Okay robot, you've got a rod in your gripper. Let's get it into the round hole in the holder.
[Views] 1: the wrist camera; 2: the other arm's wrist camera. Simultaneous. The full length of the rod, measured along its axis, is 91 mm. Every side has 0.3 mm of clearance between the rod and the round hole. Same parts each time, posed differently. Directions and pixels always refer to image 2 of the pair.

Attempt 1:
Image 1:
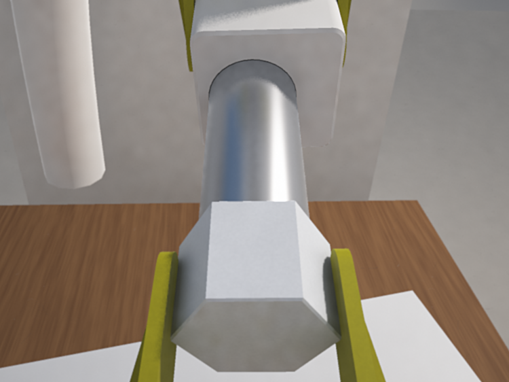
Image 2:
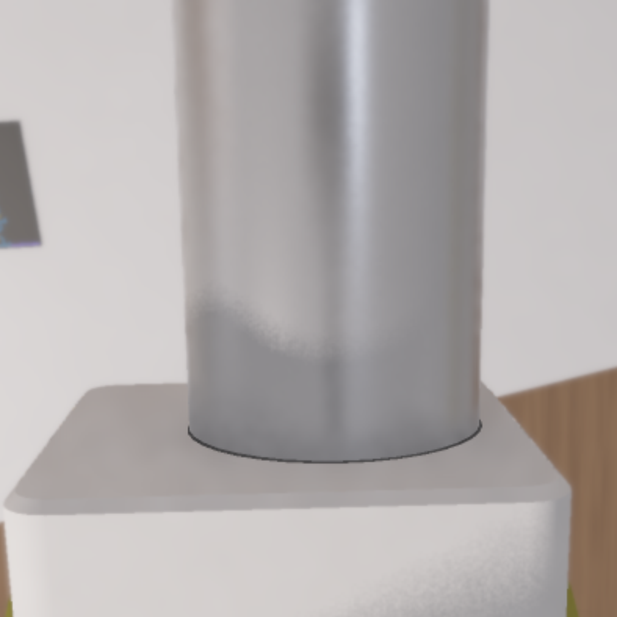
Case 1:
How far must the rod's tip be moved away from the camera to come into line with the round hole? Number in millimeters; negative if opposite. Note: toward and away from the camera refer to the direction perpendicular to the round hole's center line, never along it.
0.0
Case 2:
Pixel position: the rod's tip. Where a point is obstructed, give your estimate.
[333, 421]

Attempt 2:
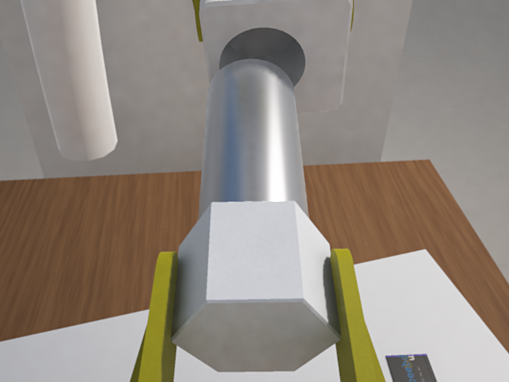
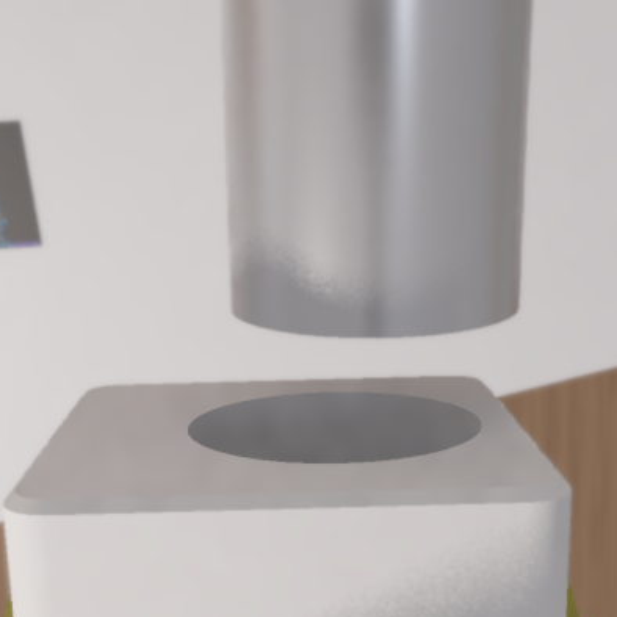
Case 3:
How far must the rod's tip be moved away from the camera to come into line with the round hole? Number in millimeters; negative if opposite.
-4.2
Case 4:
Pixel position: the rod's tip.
[373, 305]

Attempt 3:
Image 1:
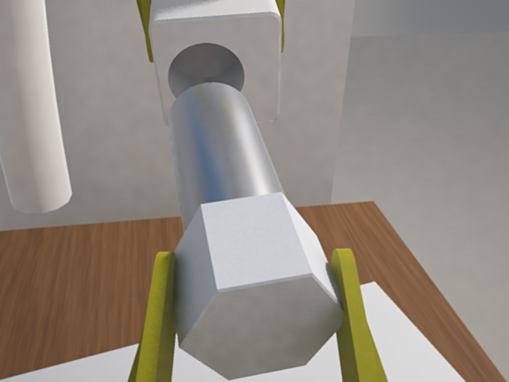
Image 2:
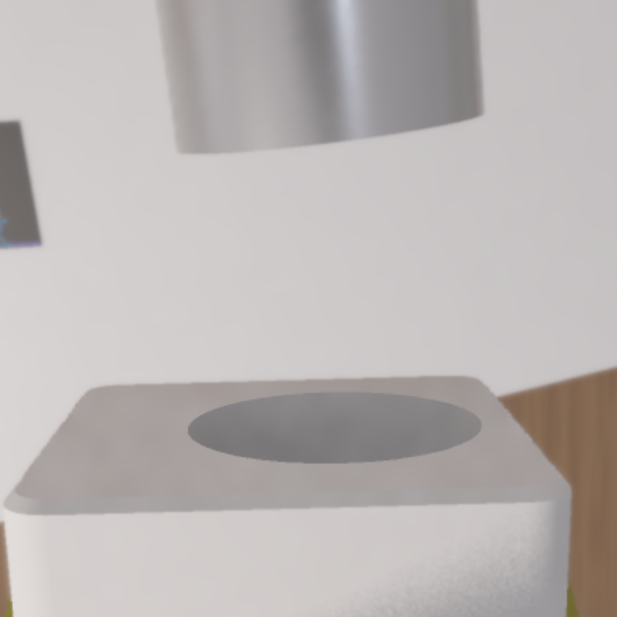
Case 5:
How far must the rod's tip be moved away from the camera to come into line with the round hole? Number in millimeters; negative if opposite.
+0.2
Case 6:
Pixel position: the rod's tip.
[329, 131]
